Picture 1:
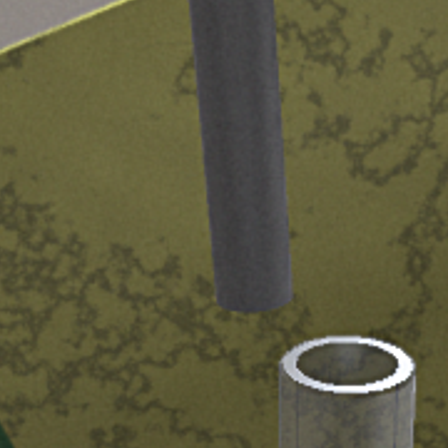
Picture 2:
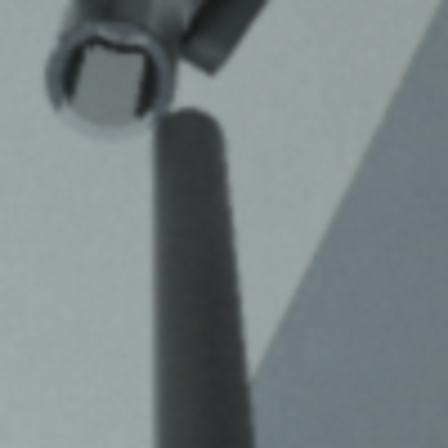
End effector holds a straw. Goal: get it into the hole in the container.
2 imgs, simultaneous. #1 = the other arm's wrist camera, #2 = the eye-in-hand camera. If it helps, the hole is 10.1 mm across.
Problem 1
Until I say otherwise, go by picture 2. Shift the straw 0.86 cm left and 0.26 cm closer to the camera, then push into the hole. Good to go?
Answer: No. Tilt the straw's tail end 3° left, pivoting on its tip. Then make that move, and slide it straight in.
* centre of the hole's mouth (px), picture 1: (347, 363)
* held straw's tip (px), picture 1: (254, 297)
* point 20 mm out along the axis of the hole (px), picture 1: (351, 164)
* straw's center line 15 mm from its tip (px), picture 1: (242, 142)
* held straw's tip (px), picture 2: (188, 142)
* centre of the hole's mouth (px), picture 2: (110, 81)
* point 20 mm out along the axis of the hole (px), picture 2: (95, 148)
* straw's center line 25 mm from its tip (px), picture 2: (193, 248)
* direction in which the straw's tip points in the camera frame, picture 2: [-0.02, -0.41, 0.91]
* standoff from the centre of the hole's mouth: 0.73 cm
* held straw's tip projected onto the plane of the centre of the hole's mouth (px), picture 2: (190, 118)
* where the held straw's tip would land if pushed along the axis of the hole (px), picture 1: (255, 367)
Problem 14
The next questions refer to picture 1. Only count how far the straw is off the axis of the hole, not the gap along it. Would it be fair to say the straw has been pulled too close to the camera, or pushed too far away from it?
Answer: pulled
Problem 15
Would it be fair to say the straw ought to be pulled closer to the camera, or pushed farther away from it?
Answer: pushed
